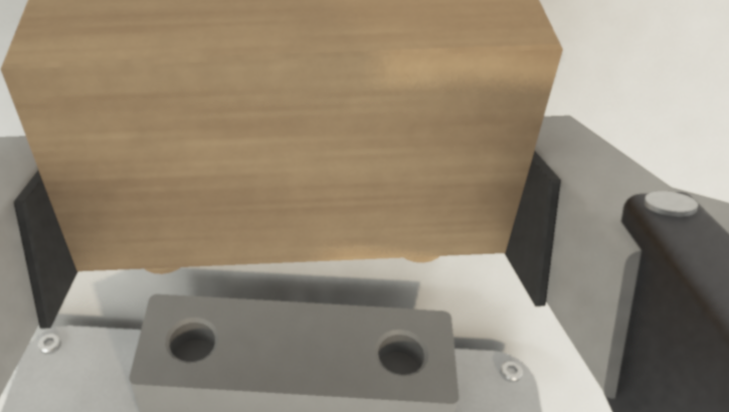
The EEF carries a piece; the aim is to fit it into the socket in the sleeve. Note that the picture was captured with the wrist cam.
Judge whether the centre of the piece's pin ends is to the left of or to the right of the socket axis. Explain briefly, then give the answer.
Leading end at (292, 250), socket at (296, 346)
Gap along the axis ≈ 30.3 mm
Pushed straight in, it lands at (291, 356)
Its miss has a component of 4.8 px to the left
Scale that way ≈ 5.48 px/mm
Offset = 4.8 / 5.48 = 0.9 mm
So: Left
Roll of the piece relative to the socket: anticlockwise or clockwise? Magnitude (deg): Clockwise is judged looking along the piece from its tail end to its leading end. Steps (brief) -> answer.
Across its leading end, its midline runs from (139, 256) to (443, 243)
Matched to the socket, that would run from (141, 244) to (445, 255)
So it's rolled about 6° anticlockwise
So: Anticlockwise, 6°
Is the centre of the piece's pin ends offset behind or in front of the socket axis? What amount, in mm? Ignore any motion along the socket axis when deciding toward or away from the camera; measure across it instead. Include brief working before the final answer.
Leading end at (292, 250), socket at (296, 346)
Gap along the axis ≈ 30.3 mm
Pushed straight in, it lands at (291, 356)
Its miss has a component of 10.4 px toward the viewer
Scale that way ≈ 4.76 px/mm
Offset = 10.4 / 4.76 = 2.2 mm
So: In front, 2.2 mm
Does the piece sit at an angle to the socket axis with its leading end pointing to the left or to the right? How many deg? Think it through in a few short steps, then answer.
Leading end at (292, 250)
30 mm back along its center line: (286, 94)
If it were straight, that would be at (293, 94)
The difference has a component of 7.3 px to the left
At about 8.16 px/mm, that's 7.3 / 8.16 = 0.9 mm
Its tail end leans asin(0.9 / 30) = 2° that way, so its leading end points to the right
So: Right, 2°
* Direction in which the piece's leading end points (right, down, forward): [0.01, 0.69, 0.72]
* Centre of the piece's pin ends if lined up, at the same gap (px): (298, 239)
